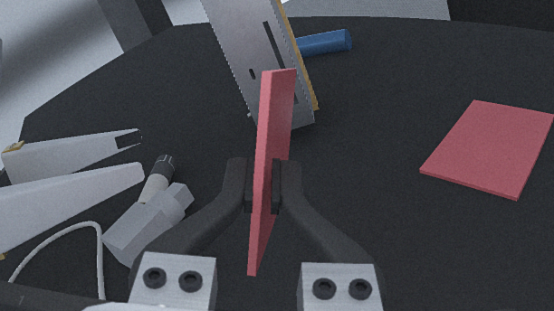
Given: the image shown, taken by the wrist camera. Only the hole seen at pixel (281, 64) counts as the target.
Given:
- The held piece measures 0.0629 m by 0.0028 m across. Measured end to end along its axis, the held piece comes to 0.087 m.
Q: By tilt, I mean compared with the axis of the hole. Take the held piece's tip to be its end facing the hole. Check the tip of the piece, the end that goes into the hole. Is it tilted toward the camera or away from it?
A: Away from it
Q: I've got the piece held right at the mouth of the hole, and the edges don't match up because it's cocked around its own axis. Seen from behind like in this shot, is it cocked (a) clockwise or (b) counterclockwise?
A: a
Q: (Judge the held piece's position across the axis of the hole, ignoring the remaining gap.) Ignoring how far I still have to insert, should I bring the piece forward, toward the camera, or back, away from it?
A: I should bring it forward.
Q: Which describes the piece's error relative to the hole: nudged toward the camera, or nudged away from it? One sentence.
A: It's nudged away from the camera.
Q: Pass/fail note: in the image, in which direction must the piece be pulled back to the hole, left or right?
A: Left
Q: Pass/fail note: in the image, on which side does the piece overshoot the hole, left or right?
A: Right
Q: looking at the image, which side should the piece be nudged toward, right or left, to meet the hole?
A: left
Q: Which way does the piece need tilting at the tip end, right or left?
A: Left
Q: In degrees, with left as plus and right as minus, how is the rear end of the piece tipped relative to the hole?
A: +6°
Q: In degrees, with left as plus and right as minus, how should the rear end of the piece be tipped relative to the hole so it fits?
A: -6°
